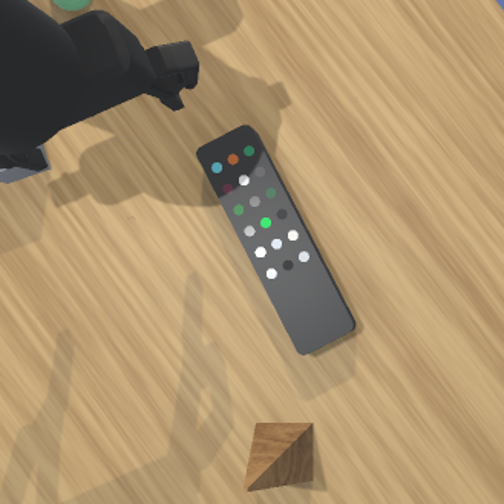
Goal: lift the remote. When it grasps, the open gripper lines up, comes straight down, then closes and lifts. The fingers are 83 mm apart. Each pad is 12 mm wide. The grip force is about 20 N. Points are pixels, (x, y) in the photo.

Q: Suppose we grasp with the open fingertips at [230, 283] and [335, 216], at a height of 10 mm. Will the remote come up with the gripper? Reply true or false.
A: true
